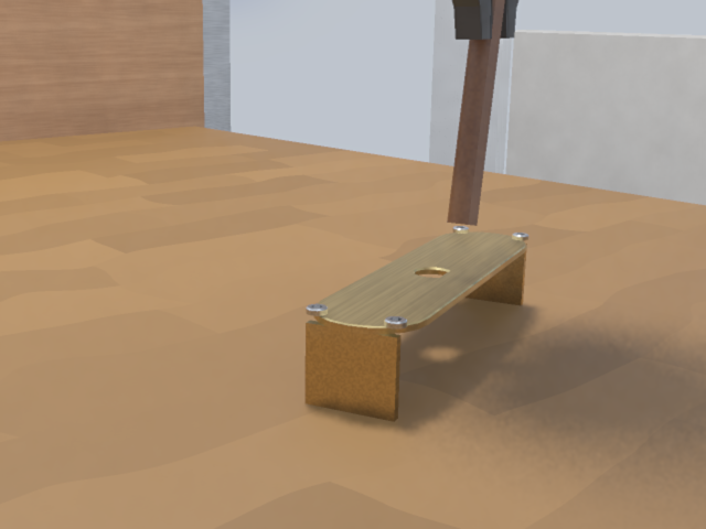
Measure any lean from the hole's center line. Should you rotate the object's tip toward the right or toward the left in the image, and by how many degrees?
Toward the right, 4°
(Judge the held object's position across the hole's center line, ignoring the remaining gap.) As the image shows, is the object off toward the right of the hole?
Yes
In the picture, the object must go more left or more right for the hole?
More left
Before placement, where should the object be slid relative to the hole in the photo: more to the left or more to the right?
It should be slid more to the left.
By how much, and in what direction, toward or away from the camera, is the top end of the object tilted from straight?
12° away from the camera
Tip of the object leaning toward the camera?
Yes
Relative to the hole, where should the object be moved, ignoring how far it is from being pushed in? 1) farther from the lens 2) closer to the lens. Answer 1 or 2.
1
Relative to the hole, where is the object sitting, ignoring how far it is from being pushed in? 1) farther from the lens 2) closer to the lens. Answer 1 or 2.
2
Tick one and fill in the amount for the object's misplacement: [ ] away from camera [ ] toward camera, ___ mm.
Toward camera, 4 mm
